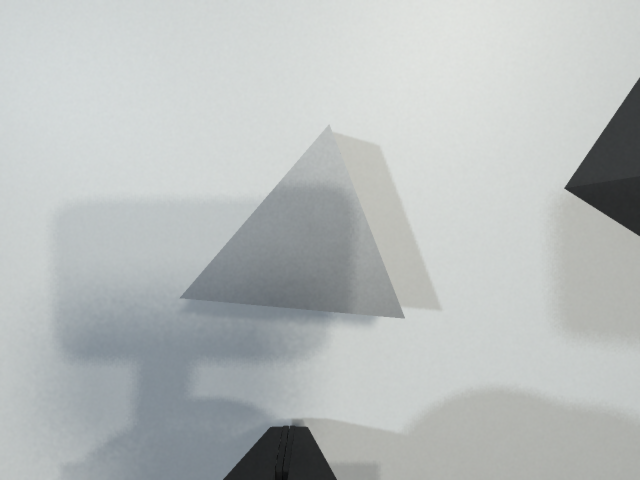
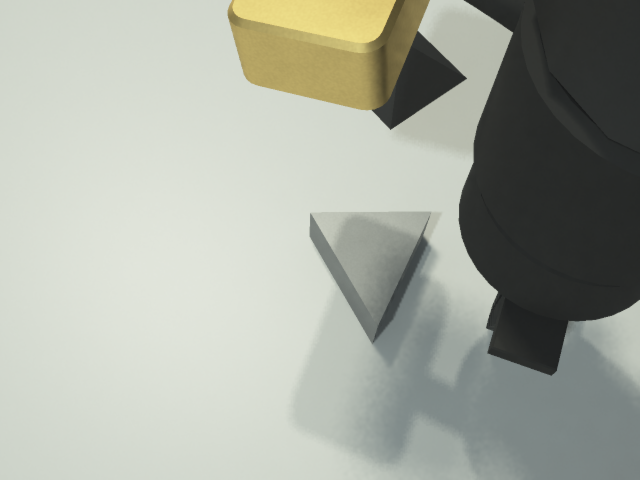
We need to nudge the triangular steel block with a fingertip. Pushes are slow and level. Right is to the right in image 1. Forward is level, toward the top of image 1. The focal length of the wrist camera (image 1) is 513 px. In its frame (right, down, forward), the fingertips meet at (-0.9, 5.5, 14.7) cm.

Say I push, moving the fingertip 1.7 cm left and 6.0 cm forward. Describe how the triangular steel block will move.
It slides, and turns clockwise by about 40° (seen from above).

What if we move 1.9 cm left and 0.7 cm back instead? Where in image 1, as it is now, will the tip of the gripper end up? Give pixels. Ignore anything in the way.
(223, 454)

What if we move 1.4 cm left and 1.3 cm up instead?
(231, 457)

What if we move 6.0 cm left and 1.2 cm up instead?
(61, 452)
